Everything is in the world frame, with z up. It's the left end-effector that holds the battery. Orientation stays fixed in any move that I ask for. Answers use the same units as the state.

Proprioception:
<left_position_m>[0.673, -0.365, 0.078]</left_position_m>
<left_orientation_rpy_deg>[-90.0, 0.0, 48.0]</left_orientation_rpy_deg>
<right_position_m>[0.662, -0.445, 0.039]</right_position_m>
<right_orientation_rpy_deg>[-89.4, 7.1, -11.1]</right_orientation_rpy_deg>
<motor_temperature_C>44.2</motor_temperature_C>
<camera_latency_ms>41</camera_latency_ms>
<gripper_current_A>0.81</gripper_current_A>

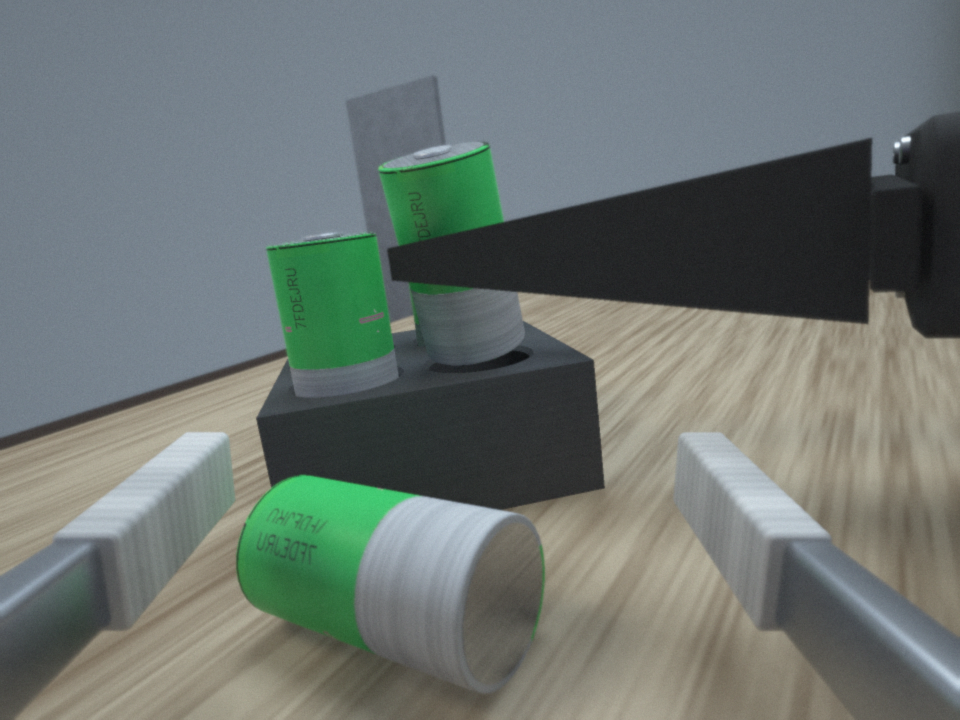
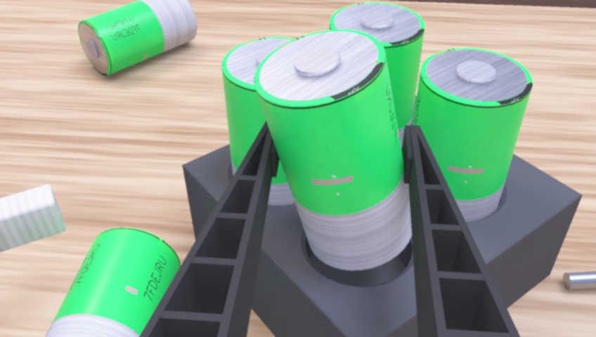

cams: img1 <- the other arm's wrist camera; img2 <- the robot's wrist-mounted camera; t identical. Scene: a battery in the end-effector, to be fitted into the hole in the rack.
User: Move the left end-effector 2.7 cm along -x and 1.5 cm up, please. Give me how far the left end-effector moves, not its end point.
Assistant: [-0.027, 0.000, 0.015]
